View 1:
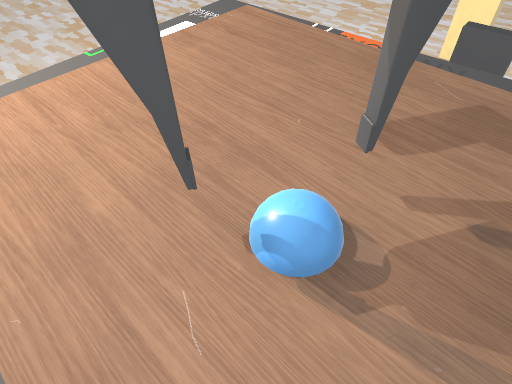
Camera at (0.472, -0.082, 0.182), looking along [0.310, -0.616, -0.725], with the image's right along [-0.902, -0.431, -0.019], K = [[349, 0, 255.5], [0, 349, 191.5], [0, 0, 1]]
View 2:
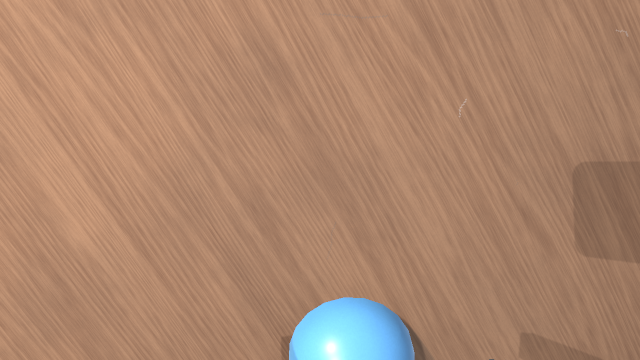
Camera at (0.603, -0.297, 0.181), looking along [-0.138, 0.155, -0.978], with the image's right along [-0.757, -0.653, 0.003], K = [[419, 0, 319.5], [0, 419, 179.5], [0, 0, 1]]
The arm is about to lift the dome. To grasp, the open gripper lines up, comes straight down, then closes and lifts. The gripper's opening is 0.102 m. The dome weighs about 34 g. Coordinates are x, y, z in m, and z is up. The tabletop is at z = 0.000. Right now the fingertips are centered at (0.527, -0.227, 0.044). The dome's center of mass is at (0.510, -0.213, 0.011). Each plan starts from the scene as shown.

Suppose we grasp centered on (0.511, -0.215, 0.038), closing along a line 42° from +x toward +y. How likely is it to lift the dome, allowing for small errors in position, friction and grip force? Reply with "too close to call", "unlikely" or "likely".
unlikely

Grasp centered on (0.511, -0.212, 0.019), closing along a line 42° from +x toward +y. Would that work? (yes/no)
no

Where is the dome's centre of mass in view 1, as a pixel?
(296, 224)

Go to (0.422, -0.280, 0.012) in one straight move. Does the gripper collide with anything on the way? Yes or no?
Yes

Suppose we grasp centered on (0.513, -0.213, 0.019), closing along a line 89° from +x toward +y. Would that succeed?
No
